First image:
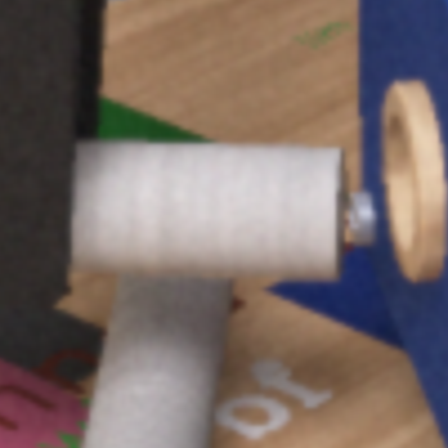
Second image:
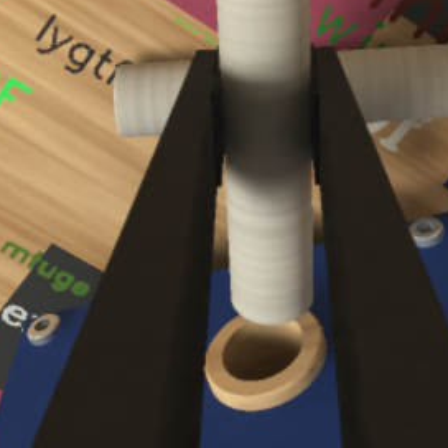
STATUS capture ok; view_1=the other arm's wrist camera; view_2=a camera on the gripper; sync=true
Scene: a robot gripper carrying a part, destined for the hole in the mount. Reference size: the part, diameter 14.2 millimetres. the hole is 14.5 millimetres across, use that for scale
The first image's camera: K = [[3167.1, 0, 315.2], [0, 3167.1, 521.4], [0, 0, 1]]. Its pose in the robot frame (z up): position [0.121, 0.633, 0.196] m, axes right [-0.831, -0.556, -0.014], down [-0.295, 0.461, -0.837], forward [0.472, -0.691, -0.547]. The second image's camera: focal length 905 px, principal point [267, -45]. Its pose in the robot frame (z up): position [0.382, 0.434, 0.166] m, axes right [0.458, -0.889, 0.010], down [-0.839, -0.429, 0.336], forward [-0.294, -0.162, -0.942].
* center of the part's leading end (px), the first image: [341, 214]
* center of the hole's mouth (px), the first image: [400, 182]
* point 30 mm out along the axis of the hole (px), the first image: [117, 209]
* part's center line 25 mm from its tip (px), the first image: [109, 207]
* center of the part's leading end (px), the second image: [272, 295]
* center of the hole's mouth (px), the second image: [262, 346]
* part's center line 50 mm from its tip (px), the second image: [264, 29]
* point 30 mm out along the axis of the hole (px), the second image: [208, 202]
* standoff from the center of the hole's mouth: 5.8 mm
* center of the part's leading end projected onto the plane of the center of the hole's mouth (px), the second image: [281, 320]
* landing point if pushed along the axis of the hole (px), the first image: [393, 209]
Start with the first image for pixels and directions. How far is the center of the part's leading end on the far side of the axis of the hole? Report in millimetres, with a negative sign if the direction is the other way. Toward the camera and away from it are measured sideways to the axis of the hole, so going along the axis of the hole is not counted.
5.4
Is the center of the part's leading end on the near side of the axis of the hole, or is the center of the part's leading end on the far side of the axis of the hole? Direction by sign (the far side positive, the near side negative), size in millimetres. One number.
5.4
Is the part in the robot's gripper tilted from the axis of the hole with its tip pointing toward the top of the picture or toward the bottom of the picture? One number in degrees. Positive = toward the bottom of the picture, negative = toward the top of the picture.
7
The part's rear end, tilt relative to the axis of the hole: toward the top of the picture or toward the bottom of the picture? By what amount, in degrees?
up, 7°
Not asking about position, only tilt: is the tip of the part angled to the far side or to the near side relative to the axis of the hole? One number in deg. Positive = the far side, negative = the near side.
-13
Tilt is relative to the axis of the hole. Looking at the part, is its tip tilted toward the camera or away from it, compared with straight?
toward
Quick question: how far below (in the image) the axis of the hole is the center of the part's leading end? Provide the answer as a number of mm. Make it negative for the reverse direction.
2.7
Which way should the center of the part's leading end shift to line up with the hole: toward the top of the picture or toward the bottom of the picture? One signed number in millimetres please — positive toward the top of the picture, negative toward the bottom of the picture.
2.7
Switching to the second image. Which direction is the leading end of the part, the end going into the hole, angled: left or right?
left
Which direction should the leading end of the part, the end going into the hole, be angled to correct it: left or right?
right
